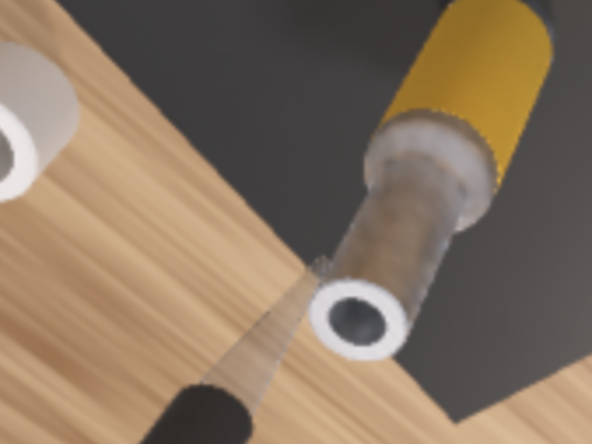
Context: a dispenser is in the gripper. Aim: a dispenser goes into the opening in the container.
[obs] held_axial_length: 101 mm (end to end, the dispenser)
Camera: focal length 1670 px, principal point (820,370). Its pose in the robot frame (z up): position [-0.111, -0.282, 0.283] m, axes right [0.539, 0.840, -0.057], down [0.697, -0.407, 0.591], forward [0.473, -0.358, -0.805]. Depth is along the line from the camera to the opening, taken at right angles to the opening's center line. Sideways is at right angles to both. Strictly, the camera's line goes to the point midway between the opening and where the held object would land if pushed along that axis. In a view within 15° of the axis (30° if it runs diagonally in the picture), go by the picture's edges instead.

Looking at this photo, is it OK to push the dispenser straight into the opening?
No. Tilt the dispenser's tail end 4° right, pivoting on its tip. Move the dispenser 7 mm right and 15 mm away from the camera. Then slide it straight in.

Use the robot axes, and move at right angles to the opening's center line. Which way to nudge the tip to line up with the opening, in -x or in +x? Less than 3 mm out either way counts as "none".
+x

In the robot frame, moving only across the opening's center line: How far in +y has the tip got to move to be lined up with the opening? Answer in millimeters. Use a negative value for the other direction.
-10

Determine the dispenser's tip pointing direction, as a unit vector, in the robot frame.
[0.06, 0.04, -1.00]

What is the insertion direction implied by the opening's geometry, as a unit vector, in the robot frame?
[0.00, 0.00, -1.00]

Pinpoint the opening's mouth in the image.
(357,322)

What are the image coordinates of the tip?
(324,260)

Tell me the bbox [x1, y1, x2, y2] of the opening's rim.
[327, 297, 386, 346]

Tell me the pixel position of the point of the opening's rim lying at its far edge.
(346,342)

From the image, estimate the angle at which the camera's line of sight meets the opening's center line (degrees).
39°

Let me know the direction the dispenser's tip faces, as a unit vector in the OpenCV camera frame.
[0.12, -0.57, 0.81]

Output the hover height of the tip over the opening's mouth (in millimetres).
10 mm

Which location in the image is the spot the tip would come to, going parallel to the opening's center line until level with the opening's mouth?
(346,220)

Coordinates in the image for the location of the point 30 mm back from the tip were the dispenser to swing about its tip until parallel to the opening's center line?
(246,402)
